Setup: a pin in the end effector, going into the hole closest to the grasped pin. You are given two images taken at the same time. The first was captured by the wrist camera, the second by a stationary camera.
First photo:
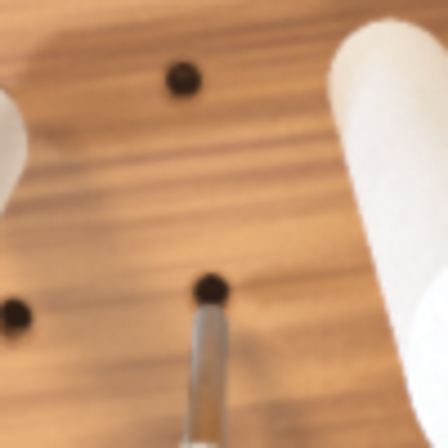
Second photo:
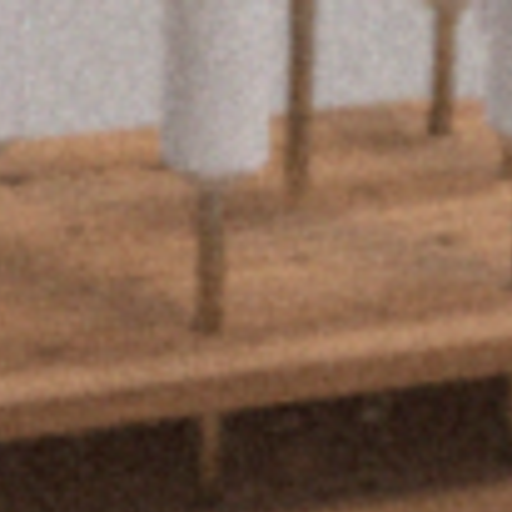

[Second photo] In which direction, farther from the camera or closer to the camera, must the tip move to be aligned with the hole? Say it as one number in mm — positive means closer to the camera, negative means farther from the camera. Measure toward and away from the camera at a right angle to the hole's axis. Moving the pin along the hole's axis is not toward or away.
-0.1
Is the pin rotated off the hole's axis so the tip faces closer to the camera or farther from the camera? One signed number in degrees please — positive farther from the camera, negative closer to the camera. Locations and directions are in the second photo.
0
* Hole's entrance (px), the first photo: [211, 295]
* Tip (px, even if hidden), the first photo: [211, 309]
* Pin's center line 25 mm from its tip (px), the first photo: [205, 433]
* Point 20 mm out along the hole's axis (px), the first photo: [207, 385]
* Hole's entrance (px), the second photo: [294, 256]
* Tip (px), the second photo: [295, 213]
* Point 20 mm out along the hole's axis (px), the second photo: [302, 11]
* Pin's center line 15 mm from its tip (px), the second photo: [302, 28]
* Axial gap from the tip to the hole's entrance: 3.7 mm
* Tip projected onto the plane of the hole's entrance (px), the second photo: [294, 256]
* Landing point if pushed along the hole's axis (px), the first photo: [211, 294]
